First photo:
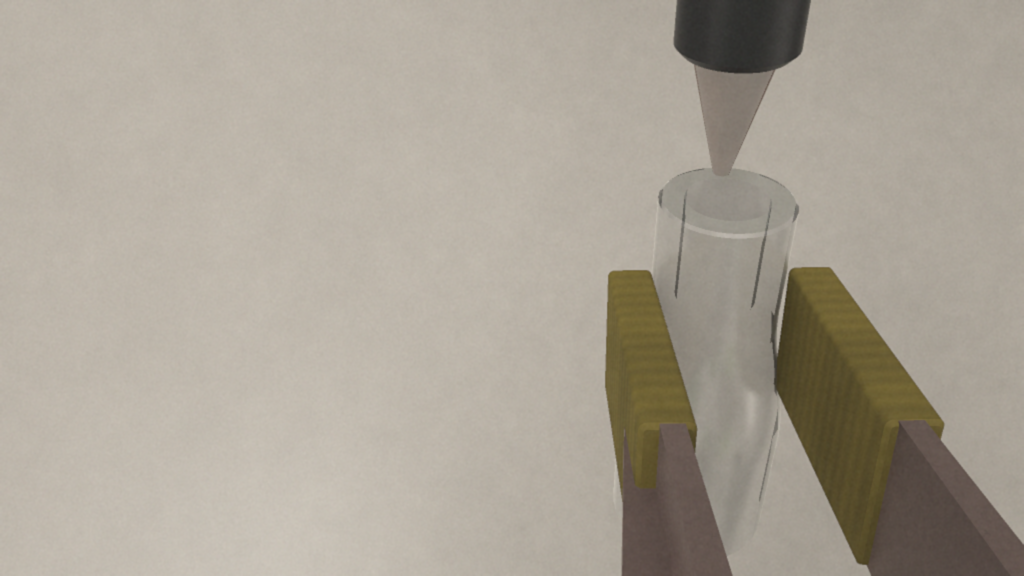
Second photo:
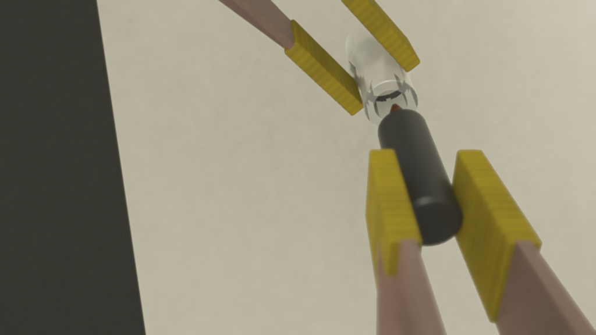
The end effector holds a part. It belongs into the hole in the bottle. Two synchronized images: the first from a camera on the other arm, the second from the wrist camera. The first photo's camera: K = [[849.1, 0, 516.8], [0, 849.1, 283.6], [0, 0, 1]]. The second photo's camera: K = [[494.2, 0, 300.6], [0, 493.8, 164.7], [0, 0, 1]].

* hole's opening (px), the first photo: (727, 198)
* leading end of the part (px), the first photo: (721, 172)
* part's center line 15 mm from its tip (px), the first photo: (735, 55)
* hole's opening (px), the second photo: (390, 105)
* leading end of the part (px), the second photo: (394, 106)
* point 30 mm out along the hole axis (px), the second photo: (404, 152)
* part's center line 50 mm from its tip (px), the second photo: (423, 200)
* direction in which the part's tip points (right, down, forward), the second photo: [0.02, -0.54, 0.84]
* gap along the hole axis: 0.0043 m
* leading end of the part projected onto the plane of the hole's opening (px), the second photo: (392, 100)
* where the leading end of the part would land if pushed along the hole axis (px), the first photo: (717, 202)

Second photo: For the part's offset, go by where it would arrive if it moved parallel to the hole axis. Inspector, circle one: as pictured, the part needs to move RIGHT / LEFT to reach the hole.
Left

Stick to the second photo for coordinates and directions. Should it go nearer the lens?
No

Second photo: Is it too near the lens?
Yes
